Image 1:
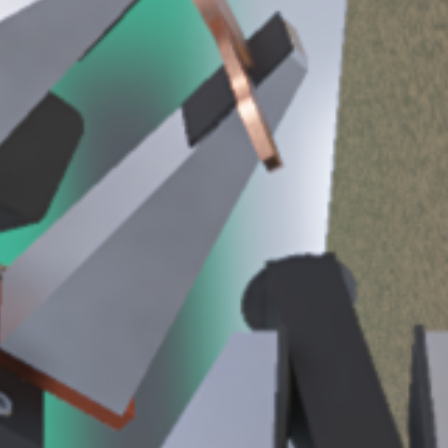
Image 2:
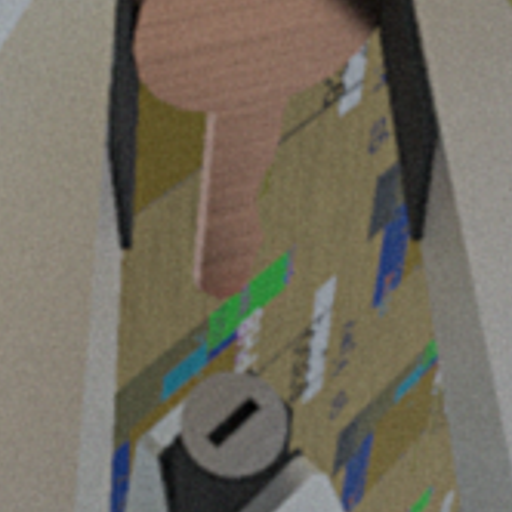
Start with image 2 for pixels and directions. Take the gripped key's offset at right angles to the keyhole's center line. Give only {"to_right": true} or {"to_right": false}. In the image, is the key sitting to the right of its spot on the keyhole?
{"to_right": false}

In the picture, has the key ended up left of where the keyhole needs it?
Yes

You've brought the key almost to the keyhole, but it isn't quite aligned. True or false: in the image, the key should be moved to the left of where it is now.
False

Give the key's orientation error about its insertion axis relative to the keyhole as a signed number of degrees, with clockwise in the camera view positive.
24°

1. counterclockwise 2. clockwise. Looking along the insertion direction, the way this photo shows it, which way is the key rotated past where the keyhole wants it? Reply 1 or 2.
2

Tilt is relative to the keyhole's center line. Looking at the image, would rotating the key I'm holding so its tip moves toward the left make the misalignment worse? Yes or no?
Yes

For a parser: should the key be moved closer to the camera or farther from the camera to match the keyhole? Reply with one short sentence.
It should be moved closer to the camera.

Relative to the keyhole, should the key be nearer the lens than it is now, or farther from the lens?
Nearer

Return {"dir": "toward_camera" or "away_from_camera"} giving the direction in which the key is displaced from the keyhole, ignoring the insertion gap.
{"dir": "away_from_camera"}
